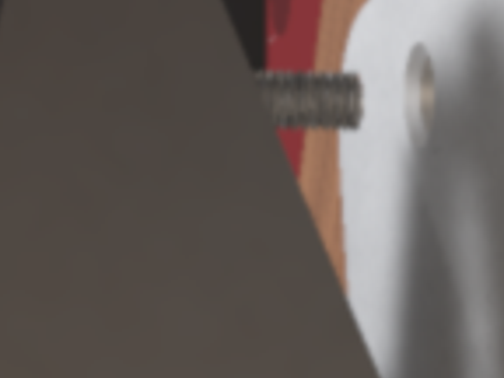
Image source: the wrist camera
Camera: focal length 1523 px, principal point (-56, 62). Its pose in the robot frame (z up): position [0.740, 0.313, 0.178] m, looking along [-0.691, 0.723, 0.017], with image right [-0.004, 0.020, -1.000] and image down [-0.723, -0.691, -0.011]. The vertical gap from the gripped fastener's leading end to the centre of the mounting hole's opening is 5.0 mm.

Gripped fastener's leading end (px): (357, 101)
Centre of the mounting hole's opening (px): (418, 94)
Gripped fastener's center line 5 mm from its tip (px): (294, 100)
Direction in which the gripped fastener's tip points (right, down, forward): [1.00, 0.01, -0.02]
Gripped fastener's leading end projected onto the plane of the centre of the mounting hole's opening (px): (419, 102)
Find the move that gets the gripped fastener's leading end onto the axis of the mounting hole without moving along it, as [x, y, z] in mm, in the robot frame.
[0.3, 0.6, 0.0]
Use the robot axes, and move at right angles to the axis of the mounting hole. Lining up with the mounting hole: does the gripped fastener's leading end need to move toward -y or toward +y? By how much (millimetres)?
1 mm +y
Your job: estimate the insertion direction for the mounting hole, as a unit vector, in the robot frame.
[0.00, 0.00, -1.00]
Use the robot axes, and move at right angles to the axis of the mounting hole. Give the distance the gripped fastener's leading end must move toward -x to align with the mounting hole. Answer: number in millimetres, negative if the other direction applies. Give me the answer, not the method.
0
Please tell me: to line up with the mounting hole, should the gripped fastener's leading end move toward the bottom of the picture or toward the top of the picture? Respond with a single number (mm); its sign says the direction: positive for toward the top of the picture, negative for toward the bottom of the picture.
1
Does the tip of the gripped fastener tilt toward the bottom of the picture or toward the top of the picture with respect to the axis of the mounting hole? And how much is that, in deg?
0 deg
